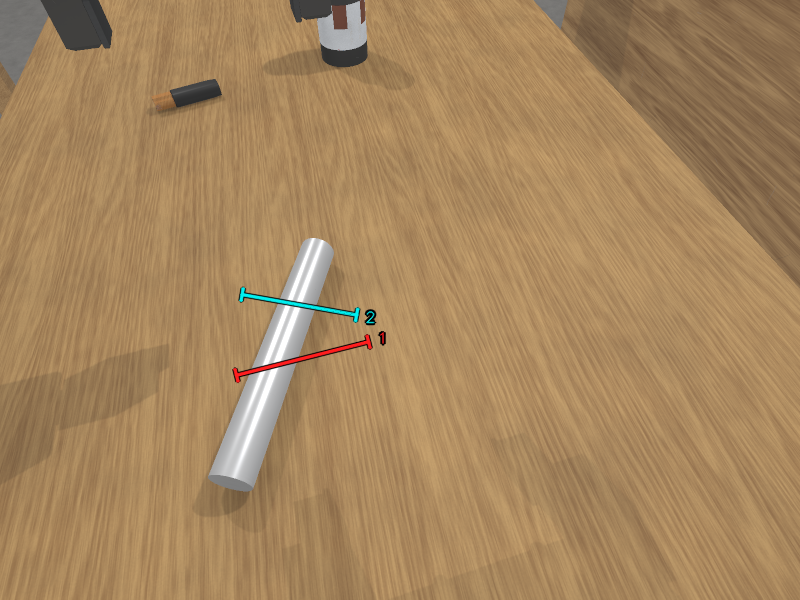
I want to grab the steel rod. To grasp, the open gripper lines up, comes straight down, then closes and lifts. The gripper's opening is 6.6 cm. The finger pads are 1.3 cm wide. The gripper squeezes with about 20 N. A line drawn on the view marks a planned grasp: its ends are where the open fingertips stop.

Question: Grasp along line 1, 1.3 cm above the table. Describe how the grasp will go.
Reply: It slips out of the fingers as they lift.
